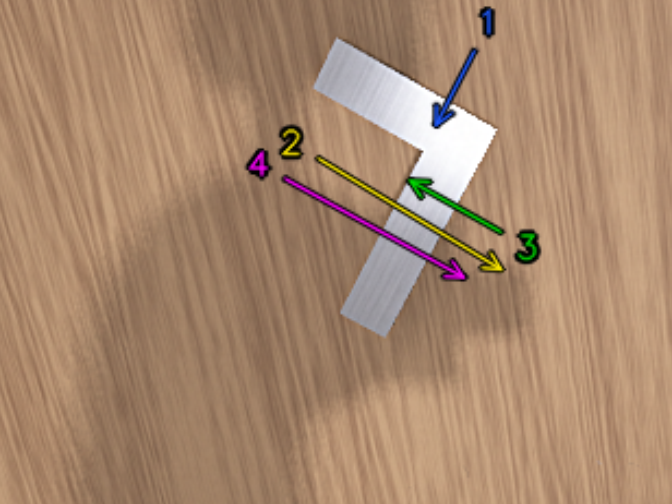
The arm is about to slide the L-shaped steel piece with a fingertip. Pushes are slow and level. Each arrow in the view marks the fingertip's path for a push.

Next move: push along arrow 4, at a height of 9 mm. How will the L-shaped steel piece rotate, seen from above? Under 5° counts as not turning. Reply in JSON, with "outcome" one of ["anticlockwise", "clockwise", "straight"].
{"outcome": "anticlockwise"}
